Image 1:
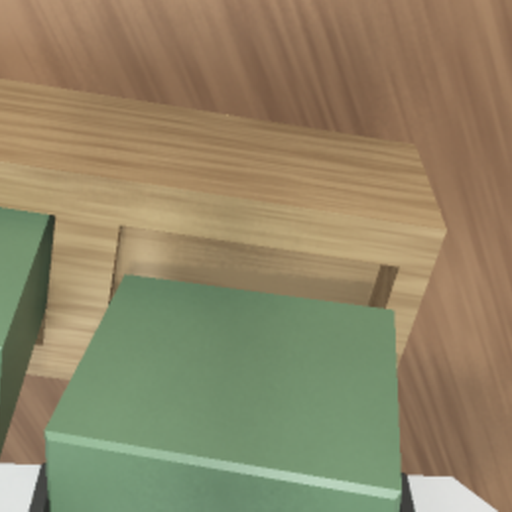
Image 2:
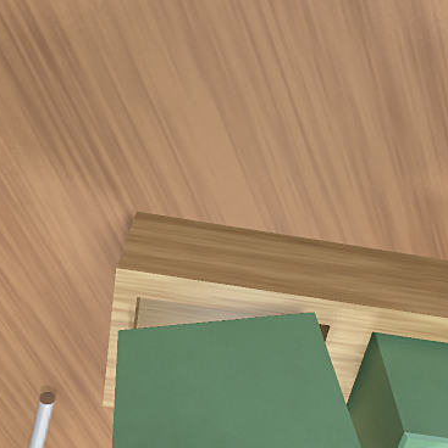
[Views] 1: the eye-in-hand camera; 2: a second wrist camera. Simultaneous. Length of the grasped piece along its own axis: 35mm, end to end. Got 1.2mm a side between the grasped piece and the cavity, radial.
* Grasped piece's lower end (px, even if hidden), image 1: [253, 355]
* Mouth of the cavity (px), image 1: [245, 312]
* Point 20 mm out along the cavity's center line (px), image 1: [245, 412]
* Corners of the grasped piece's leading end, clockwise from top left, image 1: [130, 275], [389, 310], [376, 435], [131, 396]
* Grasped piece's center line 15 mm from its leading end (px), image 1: [238, 424]
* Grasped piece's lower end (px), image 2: [217, 357]
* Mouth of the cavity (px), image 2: [224, 356]
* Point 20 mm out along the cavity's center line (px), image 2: [221, 426]
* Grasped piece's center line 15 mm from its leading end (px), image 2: [225, 416]
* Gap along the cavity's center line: 5.0 mm
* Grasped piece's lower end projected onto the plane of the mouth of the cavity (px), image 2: [218, 341]
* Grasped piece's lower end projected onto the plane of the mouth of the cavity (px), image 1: [253, 332]

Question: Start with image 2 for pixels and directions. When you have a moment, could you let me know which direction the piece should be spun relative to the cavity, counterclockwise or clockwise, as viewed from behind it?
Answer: Clockwise

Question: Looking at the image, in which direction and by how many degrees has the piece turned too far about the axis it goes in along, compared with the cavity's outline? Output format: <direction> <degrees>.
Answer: counterclockwise 9

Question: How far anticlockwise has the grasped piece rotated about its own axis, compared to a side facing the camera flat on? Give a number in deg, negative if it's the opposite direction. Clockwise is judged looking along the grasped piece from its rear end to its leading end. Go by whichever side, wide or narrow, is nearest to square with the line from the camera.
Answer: -5

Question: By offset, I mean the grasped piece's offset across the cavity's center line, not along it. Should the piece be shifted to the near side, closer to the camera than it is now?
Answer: No

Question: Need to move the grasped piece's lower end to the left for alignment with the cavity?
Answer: No

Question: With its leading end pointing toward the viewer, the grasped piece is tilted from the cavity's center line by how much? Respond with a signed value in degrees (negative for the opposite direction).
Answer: 7

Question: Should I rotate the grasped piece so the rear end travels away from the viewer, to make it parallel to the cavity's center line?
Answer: No

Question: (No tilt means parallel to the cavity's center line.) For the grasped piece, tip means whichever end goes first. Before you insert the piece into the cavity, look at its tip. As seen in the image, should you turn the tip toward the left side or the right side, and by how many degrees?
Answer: The right side, 10 degrees

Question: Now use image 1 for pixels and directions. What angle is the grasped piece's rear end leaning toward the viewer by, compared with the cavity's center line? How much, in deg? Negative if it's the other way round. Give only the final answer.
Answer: 7

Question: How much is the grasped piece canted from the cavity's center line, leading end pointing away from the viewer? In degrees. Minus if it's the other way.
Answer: 7
